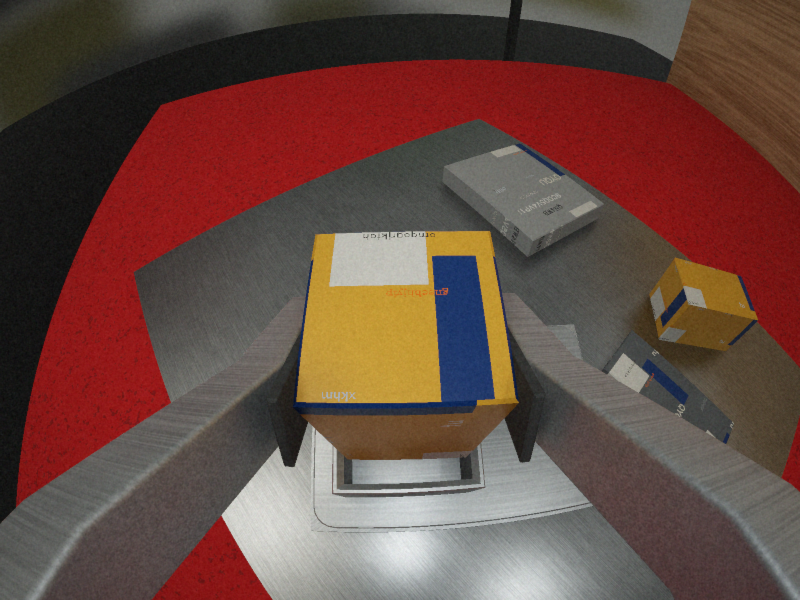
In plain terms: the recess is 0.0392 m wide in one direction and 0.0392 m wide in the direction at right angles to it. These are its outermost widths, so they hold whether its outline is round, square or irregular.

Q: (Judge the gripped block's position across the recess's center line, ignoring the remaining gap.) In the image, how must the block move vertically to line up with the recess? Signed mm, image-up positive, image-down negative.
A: -3 mm

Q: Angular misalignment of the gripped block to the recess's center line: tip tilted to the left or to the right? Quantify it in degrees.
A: right, 1°

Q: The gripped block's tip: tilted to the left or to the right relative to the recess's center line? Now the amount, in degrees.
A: right, 1°

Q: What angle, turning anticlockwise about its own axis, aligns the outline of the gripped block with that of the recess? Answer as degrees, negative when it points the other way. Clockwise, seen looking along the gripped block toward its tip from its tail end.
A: 1
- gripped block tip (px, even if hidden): (405, 404)
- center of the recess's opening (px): (406, 420)
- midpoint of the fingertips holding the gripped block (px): (404, 322)
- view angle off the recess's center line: 13°
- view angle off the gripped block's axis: 16°
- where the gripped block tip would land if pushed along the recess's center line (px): (405, 411)
